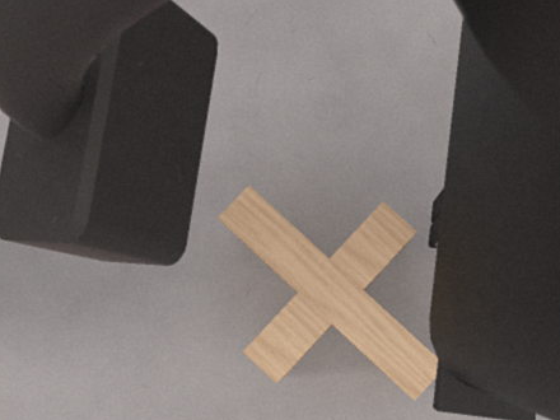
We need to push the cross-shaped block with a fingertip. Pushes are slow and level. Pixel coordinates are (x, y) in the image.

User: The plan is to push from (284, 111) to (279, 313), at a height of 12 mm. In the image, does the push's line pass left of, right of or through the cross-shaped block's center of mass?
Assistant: Left of it

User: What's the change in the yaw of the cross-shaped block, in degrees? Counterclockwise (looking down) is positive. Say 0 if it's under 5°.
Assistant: 52
